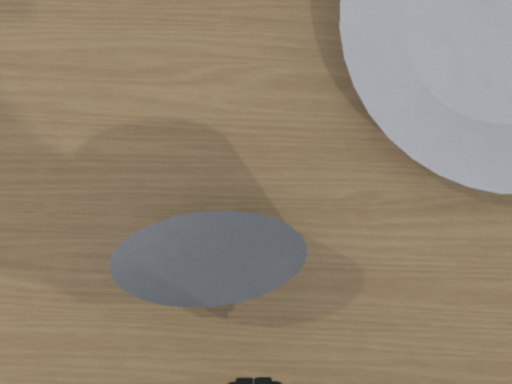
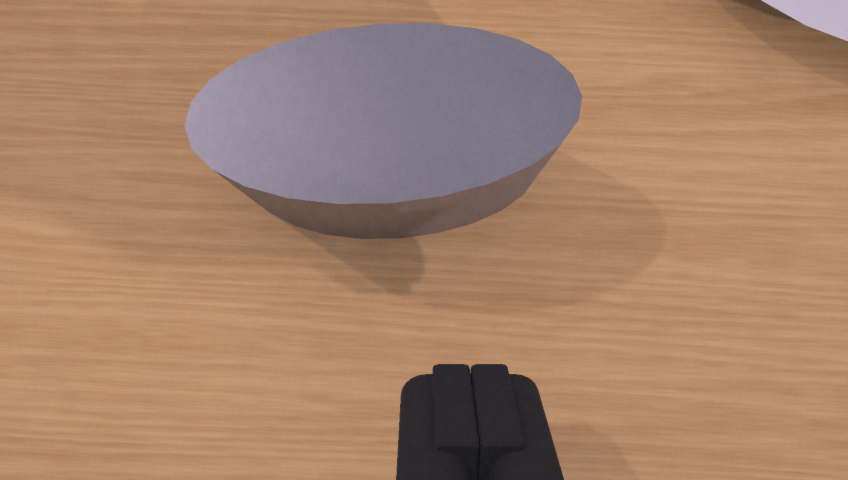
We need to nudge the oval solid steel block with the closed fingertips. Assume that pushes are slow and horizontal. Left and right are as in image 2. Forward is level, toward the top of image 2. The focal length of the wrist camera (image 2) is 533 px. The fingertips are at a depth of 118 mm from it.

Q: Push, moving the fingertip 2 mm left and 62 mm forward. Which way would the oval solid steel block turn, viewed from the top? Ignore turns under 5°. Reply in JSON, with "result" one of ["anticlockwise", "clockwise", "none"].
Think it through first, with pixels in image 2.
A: The push goes from (469, 390) to (457, 123).
In image 2, it goes mostly up.
The center of mass is at (390, 145). Projected to the push's height, it's at (388, 133).
The push's line passes right of the center of mass.
Pushing up, right of the center of mass, turns it counterclockwise.
Answer: {"result": "anticlockwise"}
